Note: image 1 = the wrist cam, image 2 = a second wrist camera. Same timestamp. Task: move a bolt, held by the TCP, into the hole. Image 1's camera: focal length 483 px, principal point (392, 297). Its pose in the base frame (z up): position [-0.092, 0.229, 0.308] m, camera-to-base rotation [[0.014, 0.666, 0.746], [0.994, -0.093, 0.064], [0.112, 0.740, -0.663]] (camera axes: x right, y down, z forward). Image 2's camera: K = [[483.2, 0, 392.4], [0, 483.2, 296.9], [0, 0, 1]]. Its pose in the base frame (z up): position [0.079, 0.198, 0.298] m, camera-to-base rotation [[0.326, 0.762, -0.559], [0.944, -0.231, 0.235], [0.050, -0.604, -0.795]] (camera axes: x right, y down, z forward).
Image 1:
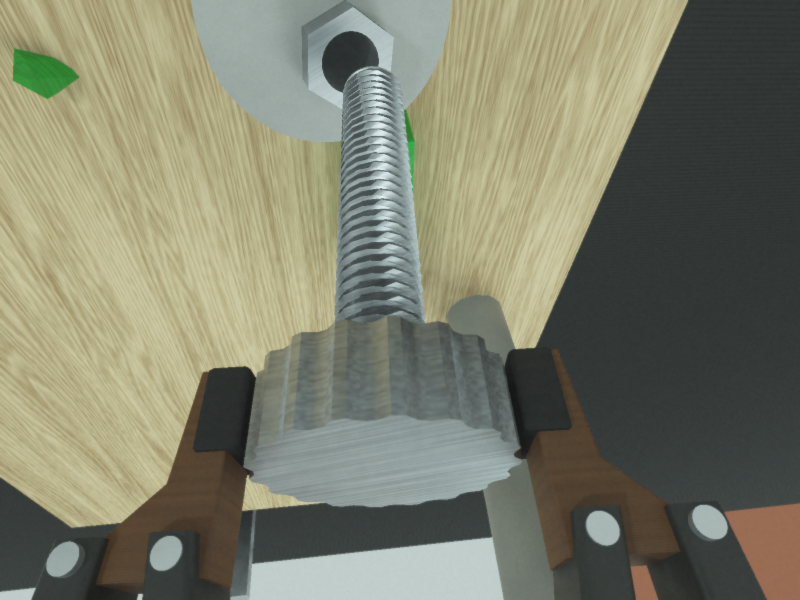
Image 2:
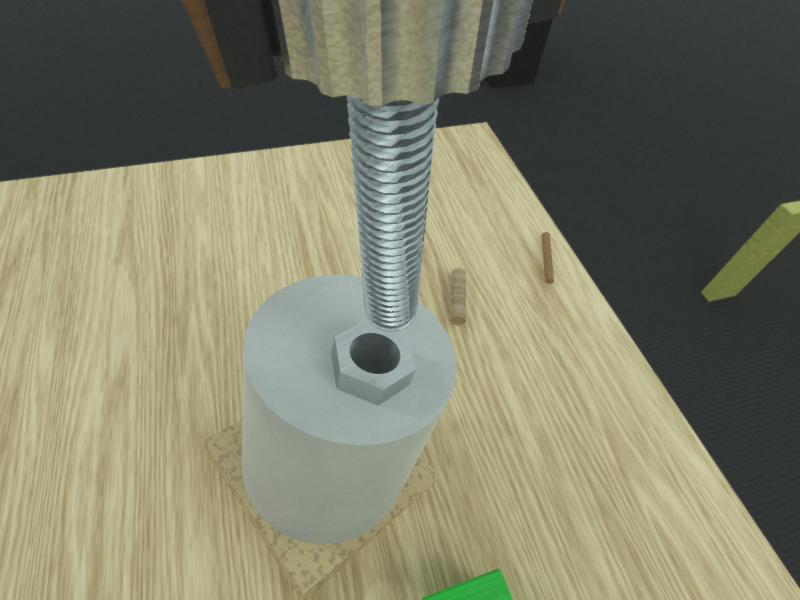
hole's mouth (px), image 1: (350, 63)
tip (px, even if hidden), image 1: (372, 93)
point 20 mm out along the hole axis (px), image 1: (365, 81)
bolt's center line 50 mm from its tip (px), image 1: (375, 195)
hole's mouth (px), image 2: (375, 352)
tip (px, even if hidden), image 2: (390, 309)
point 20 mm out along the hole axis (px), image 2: (385, 320)
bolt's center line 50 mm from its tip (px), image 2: (391, 221)
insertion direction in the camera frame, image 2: [-0.22, 0.70, 0.68]
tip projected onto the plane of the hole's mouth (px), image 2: (376, 355)
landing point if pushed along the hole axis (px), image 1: (351, 67)

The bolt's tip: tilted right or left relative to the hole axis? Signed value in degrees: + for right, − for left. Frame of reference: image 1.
16

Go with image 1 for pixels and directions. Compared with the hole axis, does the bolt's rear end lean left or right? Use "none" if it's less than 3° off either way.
left

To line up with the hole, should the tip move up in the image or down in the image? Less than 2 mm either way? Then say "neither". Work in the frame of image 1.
neither

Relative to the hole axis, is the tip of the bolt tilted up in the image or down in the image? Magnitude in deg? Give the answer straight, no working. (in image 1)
up, 10°

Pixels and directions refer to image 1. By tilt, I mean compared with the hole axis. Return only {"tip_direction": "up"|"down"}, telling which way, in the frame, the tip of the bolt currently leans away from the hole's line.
{"tip_direction": "up"}

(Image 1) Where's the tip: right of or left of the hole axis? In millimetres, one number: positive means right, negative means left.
0.2

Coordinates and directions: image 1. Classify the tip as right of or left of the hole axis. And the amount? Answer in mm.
right, 0.2 mm
